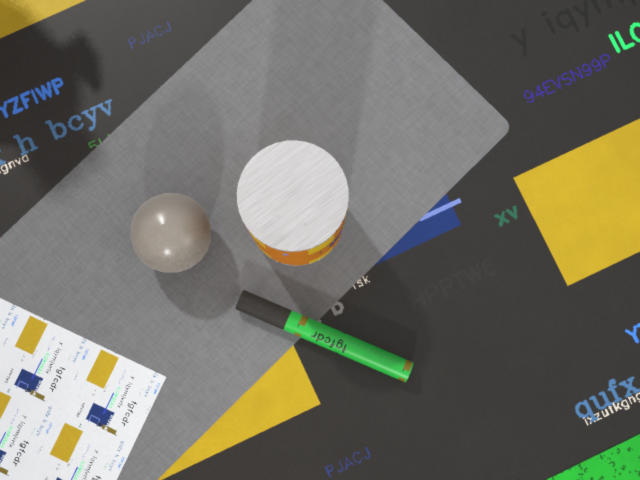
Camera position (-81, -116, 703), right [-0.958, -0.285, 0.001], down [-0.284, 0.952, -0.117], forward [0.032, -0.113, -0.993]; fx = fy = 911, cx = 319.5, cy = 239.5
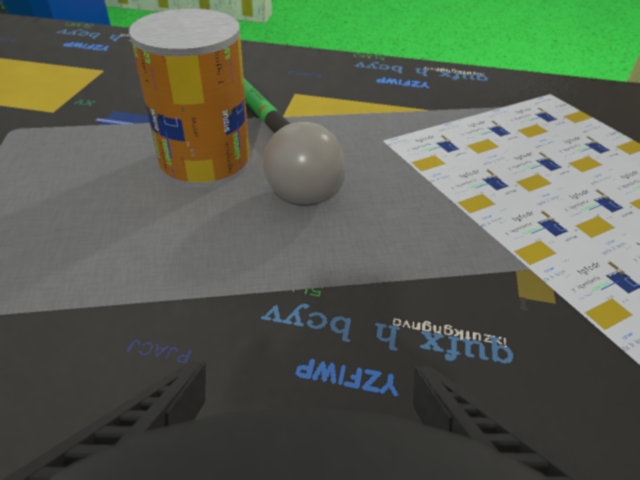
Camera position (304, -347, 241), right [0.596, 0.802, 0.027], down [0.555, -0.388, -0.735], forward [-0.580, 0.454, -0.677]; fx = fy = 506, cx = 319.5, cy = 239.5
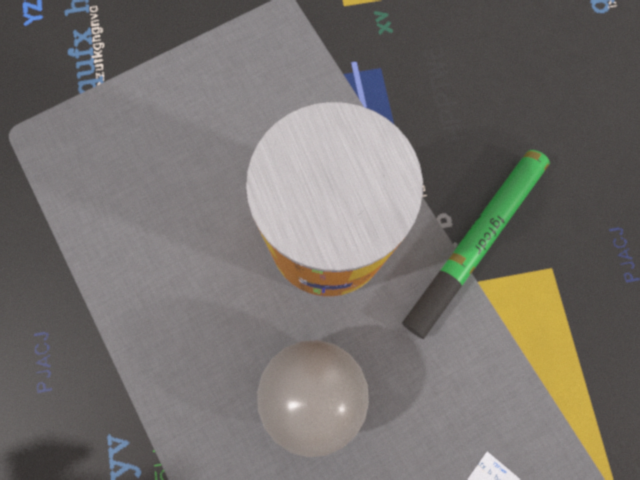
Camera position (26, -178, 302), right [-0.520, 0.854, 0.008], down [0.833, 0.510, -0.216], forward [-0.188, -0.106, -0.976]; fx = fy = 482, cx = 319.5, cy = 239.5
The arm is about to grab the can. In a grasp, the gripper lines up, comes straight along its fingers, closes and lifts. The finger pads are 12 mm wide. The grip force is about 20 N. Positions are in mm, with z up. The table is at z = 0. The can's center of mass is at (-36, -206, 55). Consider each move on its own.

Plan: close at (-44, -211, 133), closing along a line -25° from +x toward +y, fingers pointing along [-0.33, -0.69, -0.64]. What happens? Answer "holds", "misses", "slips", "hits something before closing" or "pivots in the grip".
misses

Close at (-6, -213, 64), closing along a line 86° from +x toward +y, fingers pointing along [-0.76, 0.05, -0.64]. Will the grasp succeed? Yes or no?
No
